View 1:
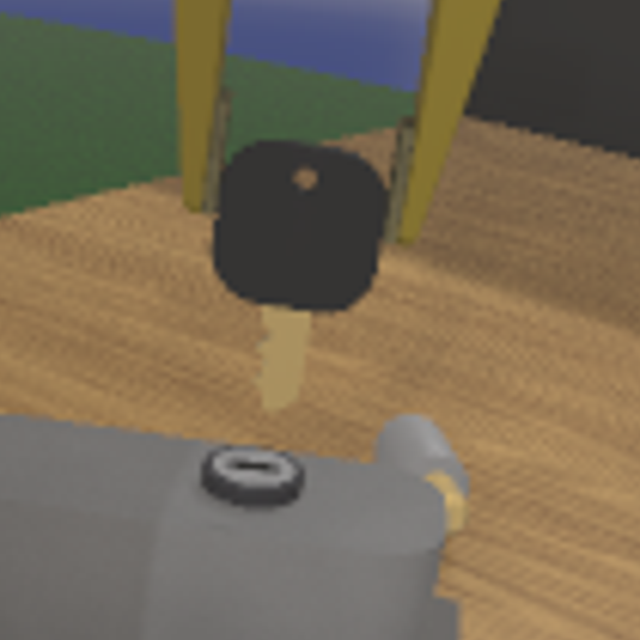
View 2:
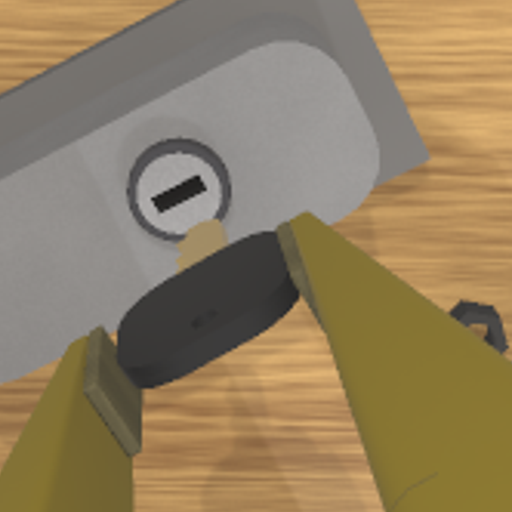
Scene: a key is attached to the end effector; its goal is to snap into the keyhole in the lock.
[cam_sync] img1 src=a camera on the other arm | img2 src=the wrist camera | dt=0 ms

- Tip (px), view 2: (198, 232)

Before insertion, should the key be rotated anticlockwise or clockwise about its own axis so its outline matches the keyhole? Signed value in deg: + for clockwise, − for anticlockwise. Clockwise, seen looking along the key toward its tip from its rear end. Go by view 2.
2
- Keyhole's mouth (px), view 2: (179, 193)

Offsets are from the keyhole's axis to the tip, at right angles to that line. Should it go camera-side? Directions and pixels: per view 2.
Yes.

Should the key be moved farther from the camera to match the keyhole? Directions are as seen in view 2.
No
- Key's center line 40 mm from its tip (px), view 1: (306, 180)
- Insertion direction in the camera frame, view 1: [-0.05, 0.91, 0.40]
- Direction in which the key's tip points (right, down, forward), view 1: [-0.10, 0.91, 0.41]
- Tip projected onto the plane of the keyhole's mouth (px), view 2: (198, 206)
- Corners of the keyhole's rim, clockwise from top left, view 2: (150, 198), (198, 173), (207, 189), (159, 213)

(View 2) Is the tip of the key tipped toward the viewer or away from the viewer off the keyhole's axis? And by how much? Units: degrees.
Away, 1 degree
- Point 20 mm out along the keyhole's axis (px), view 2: (177, 232)
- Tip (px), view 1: (270, 407)
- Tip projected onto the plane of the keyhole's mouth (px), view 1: (262, 476)
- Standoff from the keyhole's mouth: 13.1 mm

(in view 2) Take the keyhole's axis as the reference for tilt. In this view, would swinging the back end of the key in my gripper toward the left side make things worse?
No
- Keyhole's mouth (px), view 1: (253, 466)

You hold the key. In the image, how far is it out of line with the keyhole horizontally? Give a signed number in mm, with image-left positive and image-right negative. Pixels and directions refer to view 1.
-1.7 mm
